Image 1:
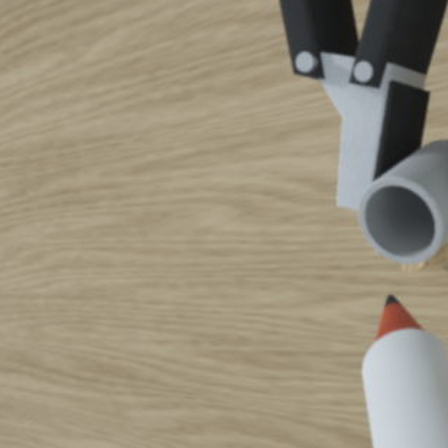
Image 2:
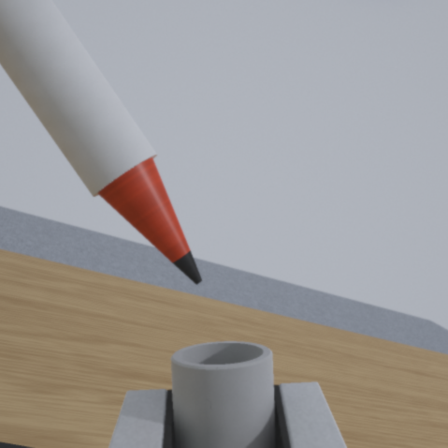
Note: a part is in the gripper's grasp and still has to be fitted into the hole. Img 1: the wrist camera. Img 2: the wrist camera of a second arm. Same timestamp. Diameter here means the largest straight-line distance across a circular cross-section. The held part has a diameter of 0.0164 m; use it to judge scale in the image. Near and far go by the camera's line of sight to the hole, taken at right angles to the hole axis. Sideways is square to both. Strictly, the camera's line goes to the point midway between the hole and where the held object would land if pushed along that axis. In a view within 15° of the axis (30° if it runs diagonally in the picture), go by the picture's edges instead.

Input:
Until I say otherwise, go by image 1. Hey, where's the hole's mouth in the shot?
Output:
[399, 221]
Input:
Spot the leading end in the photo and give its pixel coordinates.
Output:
[390, 298]
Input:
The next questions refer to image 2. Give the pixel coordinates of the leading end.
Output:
[199, 282]
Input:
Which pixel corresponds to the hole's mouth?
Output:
[221, 353]
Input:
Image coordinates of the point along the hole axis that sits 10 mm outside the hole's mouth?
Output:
[219, 303]
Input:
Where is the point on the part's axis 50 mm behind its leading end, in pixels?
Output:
[66, 90]
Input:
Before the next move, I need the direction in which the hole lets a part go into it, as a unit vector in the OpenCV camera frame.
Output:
[0.04, 1.00, 0.04]
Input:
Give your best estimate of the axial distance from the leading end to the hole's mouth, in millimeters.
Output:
13 mm
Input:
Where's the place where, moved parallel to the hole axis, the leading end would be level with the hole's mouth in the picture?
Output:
[201, 340]
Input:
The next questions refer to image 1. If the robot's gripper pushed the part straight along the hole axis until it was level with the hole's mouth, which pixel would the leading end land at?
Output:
[416, 272]
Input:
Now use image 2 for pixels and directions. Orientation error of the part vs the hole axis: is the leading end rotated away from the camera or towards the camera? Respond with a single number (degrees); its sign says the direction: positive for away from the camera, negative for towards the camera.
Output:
2
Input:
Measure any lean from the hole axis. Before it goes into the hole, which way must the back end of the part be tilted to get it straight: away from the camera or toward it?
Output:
The back end must be tilted 2° away from the camera.
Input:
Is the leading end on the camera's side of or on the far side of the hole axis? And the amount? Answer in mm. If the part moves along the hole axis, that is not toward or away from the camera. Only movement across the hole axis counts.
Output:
far side, 12 mm
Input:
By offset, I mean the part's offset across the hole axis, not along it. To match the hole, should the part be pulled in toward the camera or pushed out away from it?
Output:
Pulled in
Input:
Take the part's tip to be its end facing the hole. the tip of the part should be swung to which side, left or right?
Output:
left
